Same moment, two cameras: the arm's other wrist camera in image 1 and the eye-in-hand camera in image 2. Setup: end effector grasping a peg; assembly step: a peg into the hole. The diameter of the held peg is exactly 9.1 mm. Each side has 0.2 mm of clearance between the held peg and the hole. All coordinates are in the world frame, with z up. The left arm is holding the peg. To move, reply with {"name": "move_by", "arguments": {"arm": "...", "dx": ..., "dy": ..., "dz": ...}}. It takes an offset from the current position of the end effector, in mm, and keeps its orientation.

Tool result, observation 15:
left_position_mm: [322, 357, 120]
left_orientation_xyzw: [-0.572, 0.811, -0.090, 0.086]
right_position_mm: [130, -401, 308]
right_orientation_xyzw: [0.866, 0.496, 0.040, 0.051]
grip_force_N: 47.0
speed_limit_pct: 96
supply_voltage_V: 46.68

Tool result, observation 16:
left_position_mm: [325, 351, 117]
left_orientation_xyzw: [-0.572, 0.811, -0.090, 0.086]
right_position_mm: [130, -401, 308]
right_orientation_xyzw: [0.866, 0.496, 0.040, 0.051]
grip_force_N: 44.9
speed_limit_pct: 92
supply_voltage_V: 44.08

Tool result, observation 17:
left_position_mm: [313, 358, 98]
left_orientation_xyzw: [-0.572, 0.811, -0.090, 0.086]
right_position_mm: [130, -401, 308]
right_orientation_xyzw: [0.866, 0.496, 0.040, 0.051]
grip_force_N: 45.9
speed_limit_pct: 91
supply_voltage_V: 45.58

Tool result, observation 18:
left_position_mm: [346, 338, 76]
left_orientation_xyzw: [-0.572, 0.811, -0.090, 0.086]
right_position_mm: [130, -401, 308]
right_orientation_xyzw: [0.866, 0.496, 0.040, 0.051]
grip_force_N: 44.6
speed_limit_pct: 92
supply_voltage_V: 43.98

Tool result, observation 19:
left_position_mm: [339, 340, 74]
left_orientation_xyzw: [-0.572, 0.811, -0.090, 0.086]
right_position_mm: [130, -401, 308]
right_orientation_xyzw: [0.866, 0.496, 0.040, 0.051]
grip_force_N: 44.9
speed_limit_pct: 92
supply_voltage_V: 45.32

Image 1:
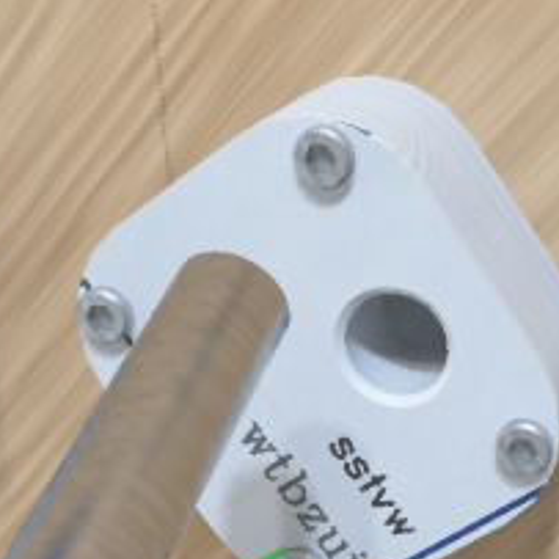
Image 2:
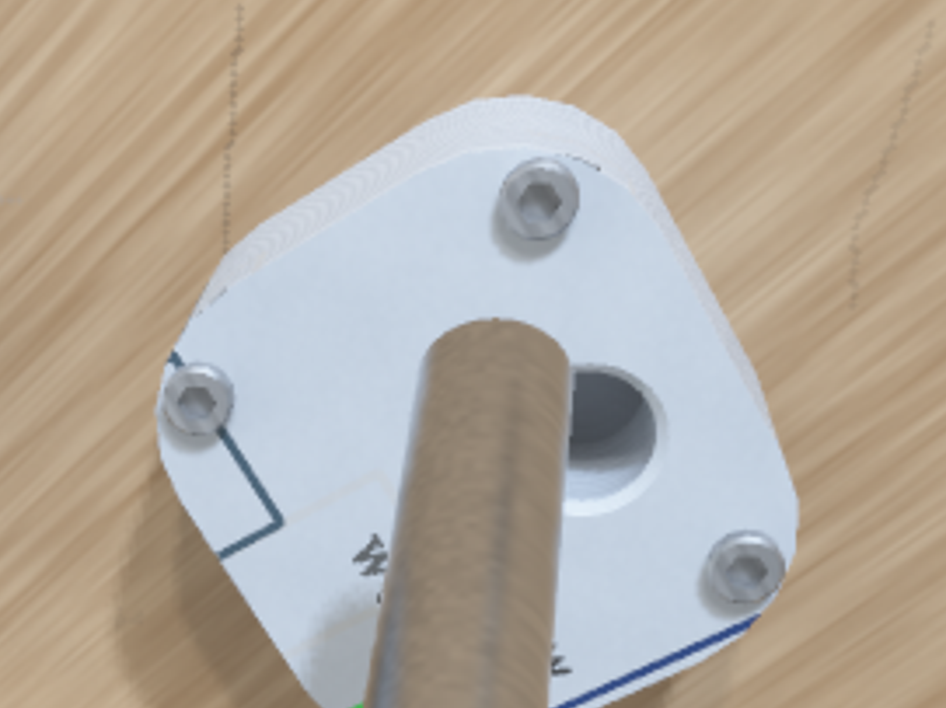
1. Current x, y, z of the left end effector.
[339, 340, 74]

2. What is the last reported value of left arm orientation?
[-0.572, 0.811, -0.090, 0.086]
